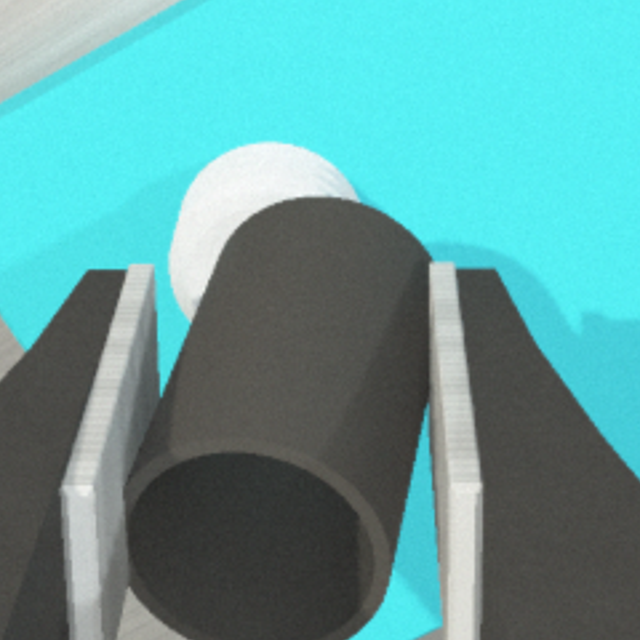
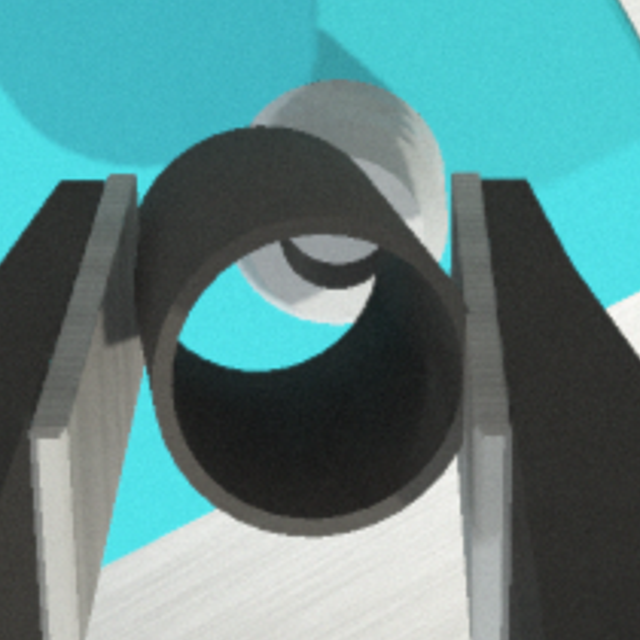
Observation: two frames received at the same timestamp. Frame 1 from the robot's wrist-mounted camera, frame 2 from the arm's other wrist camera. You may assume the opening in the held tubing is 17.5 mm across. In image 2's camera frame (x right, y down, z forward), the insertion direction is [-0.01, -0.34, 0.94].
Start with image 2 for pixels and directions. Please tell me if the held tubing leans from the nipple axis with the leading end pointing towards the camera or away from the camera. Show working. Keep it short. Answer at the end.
Leading end at (261, 256)
30 mm back along its center line: (311, 363)
If it were straight, that would be at (238, 449)
The difference has a component of 85.1 px towards the camera
At about 14.64 px/mm, that's 85.1 / 14.64 = 5.8 mm
Its rear end leans asin(5.8 / 30) = 11° that way, so its leading end points away from the camera
Answer: away

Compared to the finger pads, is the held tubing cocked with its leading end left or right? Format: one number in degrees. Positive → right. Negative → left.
-9

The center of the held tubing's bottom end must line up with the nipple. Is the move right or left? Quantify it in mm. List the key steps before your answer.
Leading end at (261, 256), nipple at (336, 238)
Gap along the axis ≈ 3.6 mm
Pushed straight on, it lands at (263, 237)
Its miss has a component of 73.1 px left
Scale that way ≈ 13.22 px/mm
Offset = 73.1 / 13.22 = 5.5 mm
Answer: right, 5.5 mm
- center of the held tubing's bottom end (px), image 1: (329, 296)
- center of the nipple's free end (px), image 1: (265, 280)
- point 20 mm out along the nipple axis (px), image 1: (253, 377)
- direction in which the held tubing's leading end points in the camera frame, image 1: [0.14, -0.50, 0.86]
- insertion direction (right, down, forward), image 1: [-0.01, -0.34, 0.94]
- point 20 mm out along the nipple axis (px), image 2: (332, 353)
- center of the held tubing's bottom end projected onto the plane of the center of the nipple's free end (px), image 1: (330, 280)
